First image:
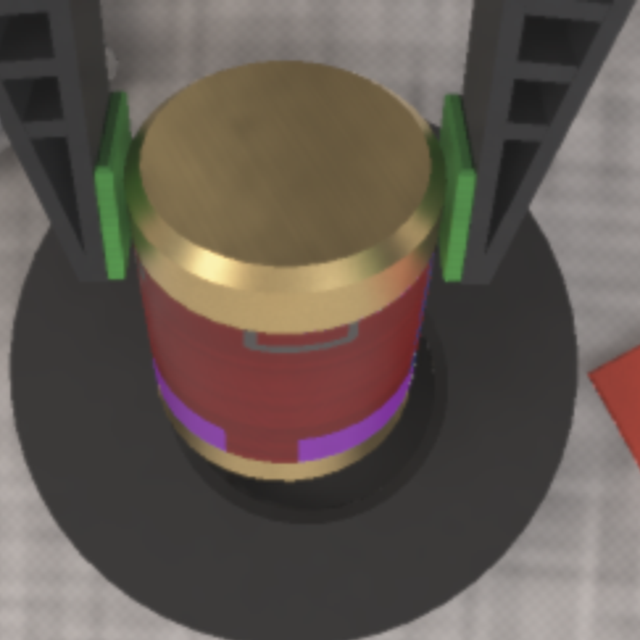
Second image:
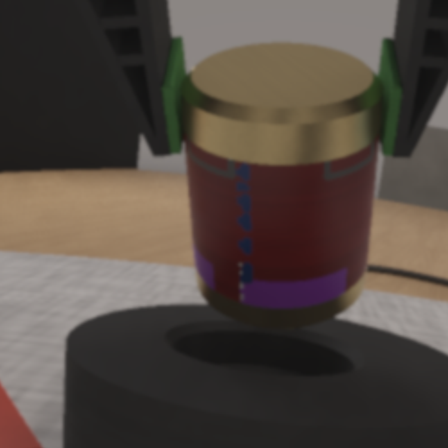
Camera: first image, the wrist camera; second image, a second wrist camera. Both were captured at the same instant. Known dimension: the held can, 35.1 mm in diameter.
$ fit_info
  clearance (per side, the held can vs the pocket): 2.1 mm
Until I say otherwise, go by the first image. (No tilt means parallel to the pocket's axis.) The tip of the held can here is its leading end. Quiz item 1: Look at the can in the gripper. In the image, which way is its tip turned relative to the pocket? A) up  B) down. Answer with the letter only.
B
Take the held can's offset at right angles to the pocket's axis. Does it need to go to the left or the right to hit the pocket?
right
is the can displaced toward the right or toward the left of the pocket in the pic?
toward the left
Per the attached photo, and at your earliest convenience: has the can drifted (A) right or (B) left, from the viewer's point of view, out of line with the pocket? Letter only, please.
B
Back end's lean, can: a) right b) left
a
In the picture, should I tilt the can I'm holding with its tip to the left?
No
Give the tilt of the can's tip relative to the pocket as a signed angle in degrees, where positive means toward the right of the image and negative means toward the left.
-6°
